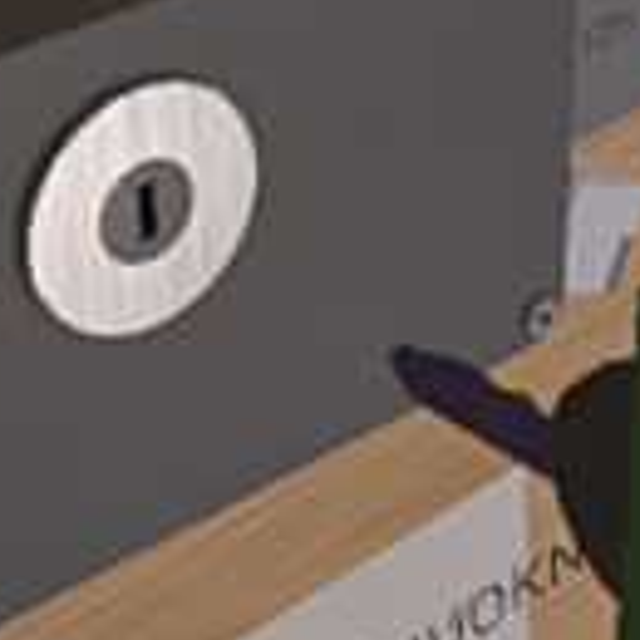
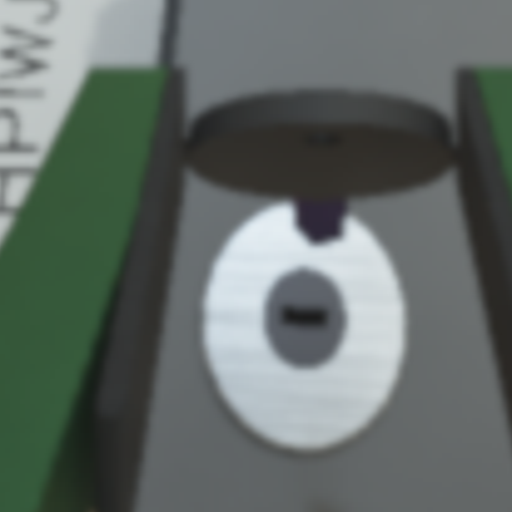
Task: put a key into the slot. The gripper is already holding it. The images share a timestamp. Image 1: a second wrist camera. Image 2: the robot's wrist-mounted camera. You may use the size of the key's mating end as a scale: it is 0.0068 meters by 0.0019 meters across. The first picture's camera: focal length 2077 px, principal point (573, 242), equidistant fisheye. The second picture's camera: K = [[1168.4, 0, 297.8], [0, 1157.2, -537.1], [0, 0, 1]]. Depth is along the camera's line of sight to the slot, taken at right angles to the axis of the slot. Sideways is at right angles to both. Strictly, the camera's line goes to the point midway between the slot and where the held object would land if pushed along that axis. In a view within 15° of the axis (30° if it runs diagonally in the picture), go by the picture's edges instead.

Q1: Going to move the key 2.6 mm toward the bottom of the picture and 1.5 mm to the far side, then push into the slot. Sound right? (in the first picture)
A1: No. Tilt the key's tail end 3° toward the bottom of the picture and 5° to the far side, pivoting on its tip. Roll it 2° clockwise, as seen from its tail end. Then make that move, and slide it straight in.
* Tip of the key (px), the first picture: (397, 355)
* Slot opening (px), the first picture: (147, 211)
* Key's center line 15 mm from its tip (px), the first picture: (501, 415)
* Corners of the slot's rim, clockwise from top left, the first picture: (135, 187), (153, 179), (158, 235), (140, 243)
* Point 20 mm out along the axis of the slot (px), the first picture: (256, 289)
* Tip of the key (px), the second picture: (316, 236)
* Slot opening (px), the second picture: (305, 317)
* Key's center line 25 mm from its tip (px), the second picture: (318, 180)
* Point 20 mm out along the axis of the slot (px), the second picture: (319, 286)
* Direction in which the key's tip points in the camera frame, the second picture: [0.00, 0.72, 0.70]
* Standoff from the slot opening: 41.5 mm
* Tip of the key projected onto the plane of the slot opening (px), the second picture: (286, 308)
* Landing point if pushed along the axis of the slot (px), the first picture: (152, 186)
